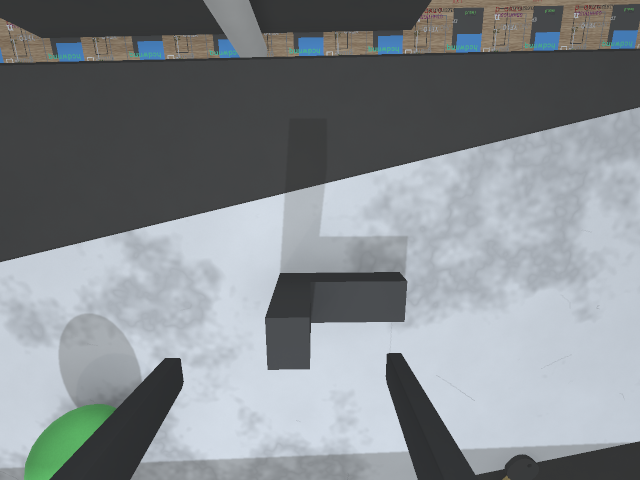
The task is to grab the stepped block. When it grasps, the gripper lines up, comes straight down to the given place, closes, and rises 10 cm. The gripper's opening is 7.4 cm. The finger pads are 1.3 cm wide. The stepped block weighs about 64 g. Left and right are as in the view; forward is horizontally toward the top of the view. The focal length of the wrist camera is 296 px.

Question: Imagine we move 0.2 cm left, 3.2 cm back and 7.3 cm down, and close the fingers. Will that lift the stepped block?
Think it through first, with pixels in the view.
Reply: Open fingertips: (234, 339) and (352, 336)
Their height above the table: 2.8 cm
Way in: clear.
The fingers overlap it by 3.7 cm from their tips.
Width at the pads: 2.1 cm
Once gripped, the pads press on it head-on.
Weight: about 64 g
Center of mass: (322, 305), 2.3 cm horizontally from the middle of where it's gripped
The pads can hold that.
Answer: Yes

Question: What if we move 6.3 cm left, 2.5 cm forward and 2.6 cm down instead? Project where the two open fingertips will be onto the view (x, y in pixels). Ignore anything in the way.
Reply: (53, 280) and (228, 277)

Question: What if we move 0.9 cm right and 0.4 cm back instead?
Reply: (209, 378) and (410, 374)

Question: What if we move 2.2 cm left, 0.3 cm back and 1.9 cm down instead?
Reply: (149, 348) and (324, 344)

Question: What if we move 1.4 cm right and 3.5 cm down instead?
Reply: (244, 322) and (398, 319)
